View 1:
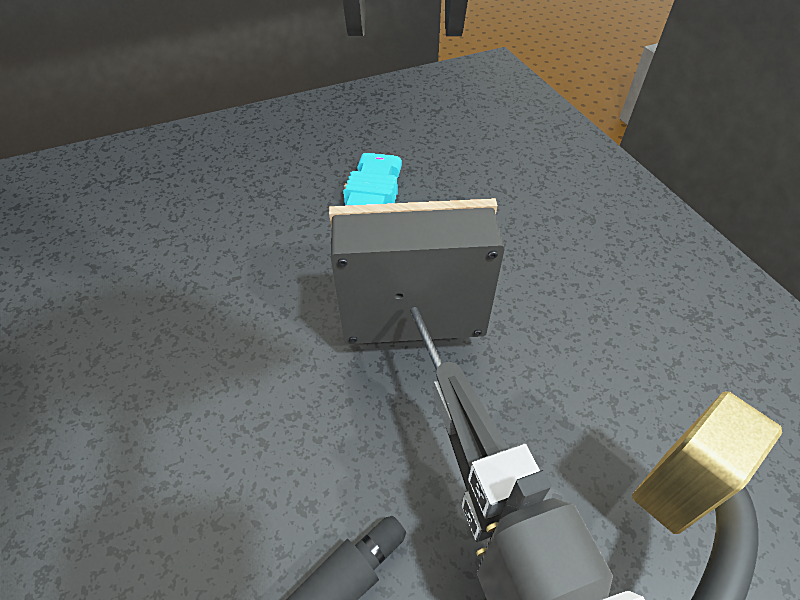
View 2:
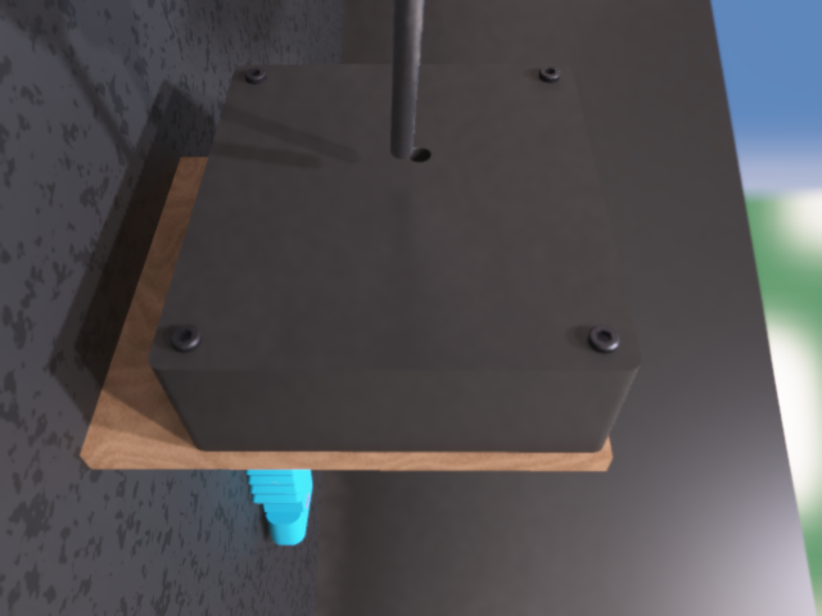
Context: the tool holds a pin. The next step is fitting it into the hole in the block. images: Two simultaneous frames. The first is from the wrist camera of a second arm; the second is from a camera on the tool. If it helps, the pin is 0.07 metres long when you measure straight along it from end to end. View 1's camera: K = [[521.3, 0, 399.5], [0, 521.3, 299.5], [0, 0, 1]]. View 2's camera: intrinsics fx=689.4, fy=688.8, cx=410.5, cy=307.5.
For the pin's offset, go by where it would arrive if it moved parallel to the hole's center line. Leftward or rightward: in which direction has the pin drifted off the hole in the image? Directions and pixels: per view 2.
Leftward

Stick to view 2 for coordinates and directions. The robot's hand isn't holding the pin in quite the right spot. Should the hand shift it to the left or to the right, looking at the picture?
It should shift it to the right.

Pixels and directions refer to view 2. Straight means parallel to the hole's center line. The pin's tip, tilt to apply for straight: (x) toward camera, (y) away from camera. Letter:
x

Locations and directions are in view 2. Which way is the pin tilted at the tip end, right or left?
Left

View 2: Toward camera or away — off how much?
7.4 mm toward the camera.

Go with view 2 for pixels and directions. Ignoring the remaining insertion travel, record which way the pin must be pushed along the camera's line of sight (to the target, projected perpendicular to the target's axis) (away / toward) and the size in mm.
Away, 7.4 mm

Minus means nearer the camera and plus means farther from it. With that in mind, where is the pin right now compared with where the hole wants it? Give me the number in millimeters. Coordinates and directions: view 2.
-7.4 mm
